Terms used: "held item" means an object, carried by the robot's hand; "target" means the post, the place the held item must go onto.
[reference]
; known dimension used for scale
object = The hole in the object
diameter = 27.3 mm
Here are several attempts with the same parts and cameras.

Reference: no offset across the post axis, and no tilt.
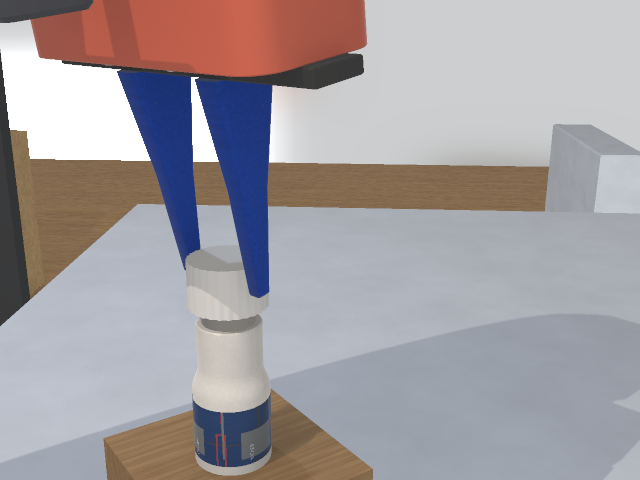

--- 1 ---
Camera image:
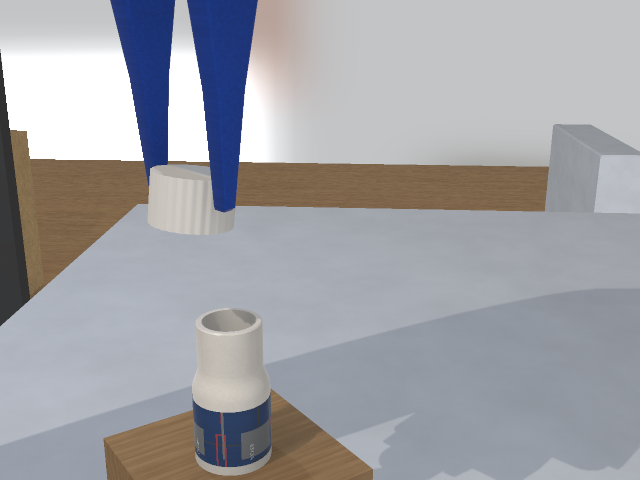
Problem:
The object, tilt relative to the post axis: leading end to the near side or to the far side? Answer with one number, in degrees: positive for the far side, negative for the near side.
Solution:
-3
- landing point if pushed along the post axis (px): (196, 327)
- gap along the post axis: 0.0417 m

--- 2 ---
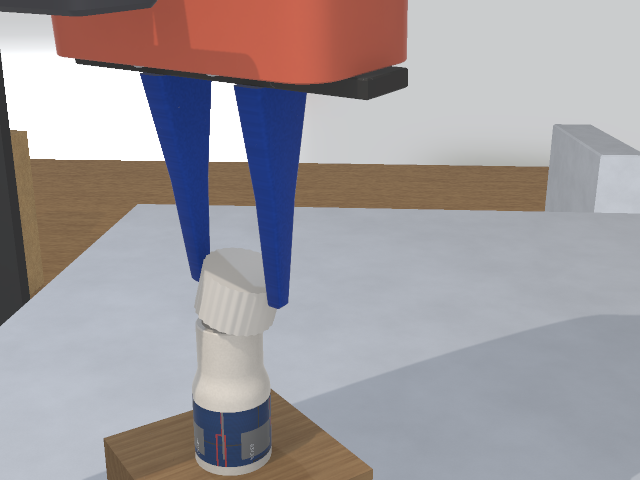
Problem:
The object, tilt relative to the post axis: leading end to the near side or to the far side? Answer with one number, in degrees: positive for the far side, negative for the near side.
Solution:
13
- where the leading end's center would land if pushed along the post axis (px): (234, 322)
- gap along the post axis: 0.0050 m

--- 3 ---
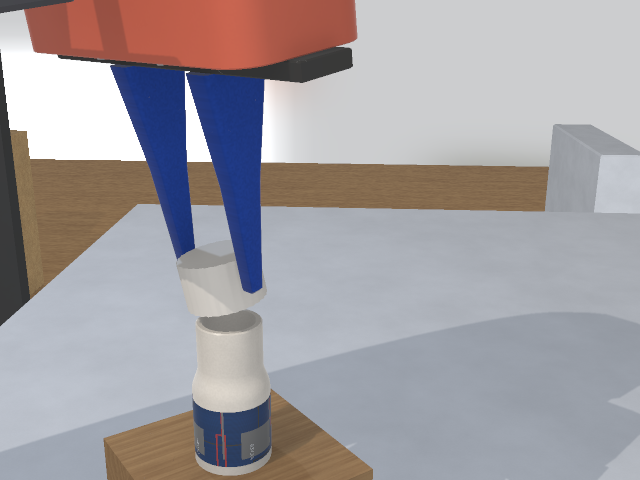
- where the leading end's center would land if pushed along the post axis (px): (228, 320)
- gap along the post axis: 0.0089 m

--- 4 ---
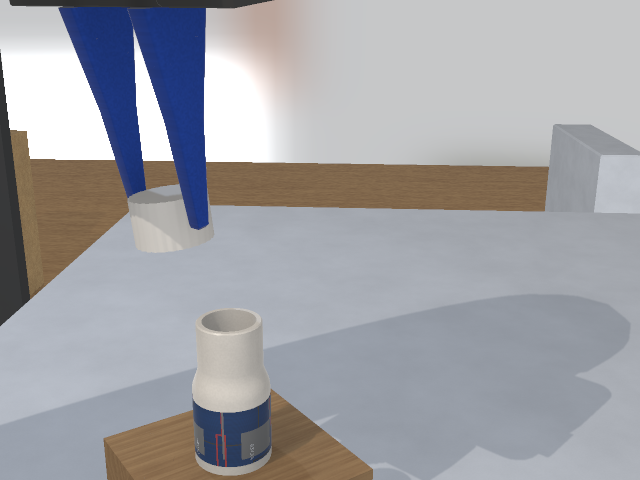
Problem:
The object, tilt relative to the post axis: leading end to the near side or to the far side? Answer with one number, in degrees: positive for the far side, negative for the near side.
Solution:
-2
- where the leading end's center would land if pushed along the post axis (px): (179, 305)
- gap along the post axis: 0.0283 m

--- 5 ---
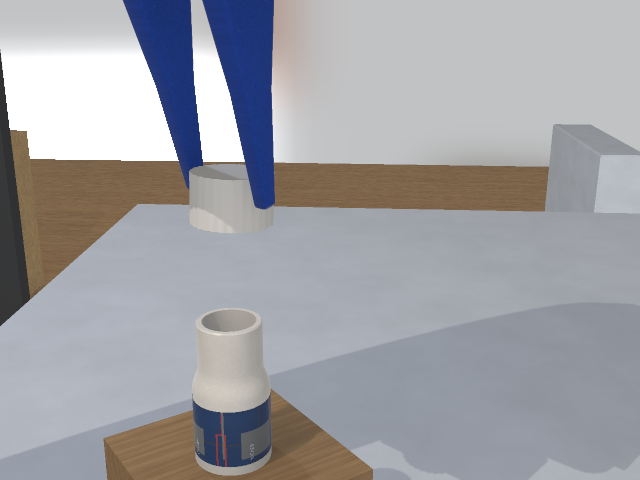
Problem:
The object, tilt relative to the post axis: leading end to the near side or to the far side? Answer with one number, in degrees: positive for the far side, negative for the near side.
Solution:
-1
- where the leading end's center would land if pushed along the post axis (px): (234, 319)
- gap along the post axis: 0.0403 m

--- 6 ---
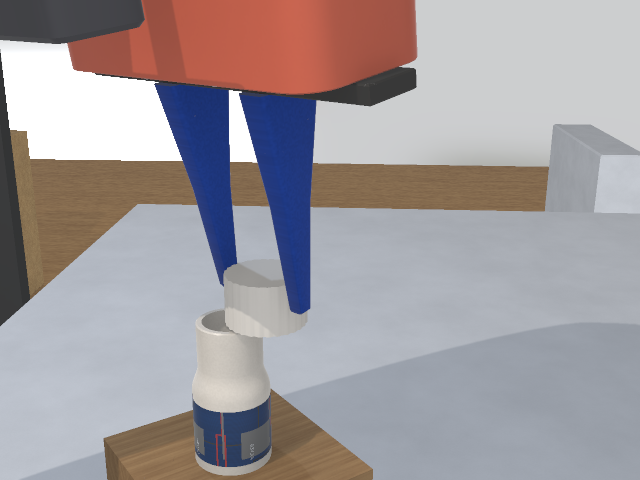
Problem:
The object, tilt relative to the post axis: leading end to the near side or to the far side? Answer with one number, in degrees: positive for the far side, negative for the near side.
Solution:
0
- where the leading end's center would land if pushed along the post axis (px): (266, 328)
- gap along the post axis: 0.0034 m

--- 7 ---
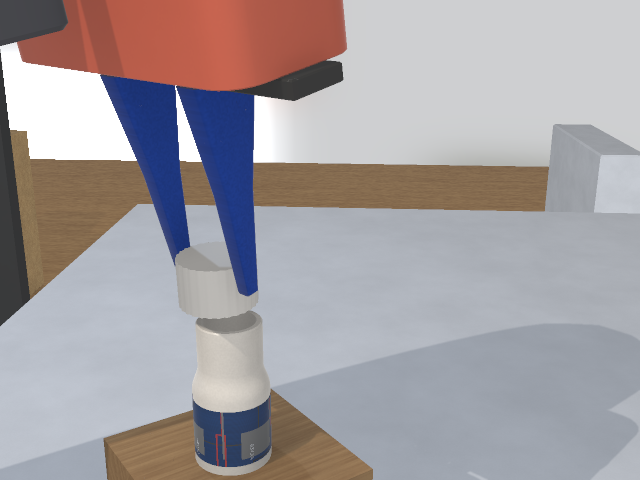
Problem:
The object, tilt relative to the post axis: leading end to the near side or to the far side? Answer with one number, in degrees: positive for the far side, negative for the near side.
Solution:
3
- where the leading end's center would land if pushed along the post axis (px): (219, 315)
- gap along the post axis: 0.0064 m
